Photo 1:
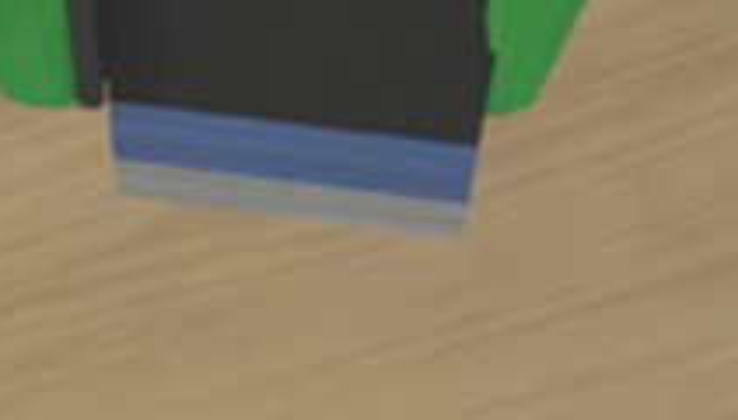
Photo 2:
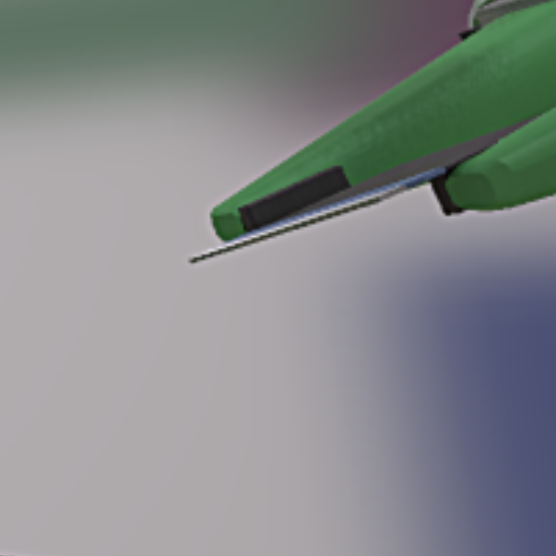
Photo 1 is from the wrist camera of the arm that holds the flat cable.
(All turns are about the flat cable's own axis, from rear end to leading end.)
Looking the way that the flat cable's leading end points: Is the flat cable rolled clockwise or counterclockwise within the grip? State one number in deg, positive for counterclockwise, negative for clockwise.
-8
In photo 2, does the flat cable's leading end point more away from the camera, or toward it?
Toward
